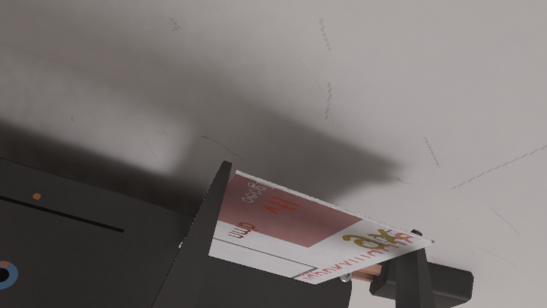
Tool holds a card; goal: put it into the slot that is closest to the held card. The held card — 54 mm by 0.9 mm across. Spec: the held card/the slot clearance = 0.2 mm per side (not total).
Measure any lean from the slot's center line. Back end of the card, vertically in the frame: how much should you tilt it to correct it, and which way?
2°, down

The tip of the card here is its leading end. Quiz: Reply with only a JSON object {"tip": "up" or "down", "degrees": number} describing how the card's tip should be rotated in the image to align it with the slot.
{"tip": "up", "degrees": 2}

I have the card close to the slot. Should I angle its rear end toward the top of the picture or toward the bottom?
Bottom

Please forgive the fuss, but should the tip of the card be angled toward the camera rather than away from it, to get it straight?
No

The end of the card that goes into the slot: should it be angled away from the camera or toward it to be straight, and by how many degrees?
Away from the camera, 2°

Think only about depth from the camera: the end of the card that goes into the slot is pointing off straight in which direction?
Toward the camera
